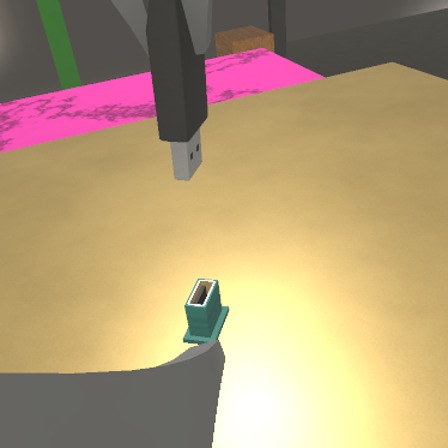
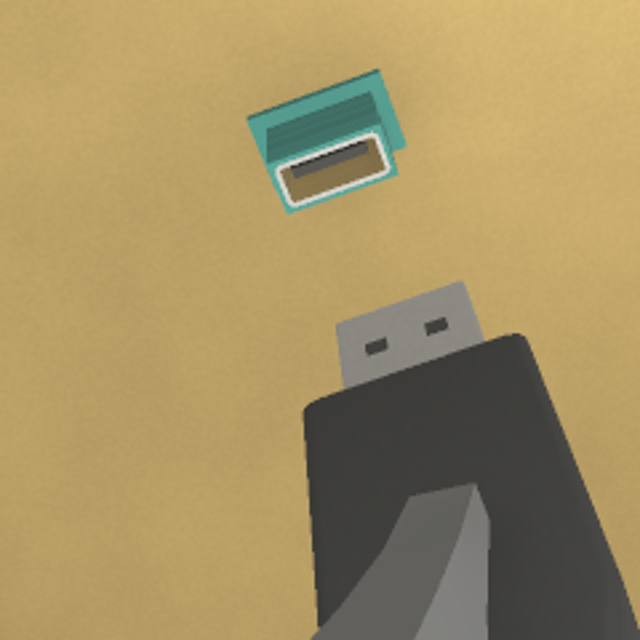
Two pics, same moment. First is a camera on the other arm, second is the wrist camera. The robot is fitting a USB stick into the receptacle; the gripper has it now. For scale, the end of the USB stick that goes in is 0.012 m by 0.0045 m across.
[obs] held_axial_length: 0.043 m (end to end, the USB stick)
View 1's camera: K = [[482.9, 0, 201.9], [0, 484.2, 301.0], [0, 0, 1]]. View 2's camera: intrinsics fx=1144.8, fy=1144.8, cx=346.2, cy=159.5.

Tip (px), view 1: (188, 170)
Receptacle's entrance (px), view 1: (201, 292)
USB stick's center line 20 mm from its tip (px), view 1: (182, 97)
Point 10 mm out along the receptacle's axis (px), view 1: (197, 267)
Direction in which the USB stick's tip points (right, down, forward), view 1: [0.07, 0.76, 0.65]
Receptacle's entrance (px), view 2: (332, 169)
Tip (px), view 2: (406, 320)
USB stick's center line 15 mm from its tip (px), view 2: (430, 426)
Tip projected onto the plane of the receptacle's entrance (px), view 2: (368, 158)
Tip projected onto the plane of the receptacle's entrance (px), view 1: (206, 284)
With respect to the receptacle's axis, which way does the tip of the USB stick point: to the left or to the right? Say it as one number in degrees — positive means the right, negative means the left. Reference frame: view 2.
-0.2
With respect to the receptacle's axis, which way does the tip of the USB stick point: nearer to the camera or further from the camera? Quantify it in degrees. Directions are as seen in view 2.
3.9° nearer
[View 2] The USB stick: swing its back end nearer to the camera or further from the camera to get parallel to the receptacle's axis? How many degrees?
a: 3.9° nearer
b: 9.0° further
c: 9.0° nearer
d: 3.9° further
a
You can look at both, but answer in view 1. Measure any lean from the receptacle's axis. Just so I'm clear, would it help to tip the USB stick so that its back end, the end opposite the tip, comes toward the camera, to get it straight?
No
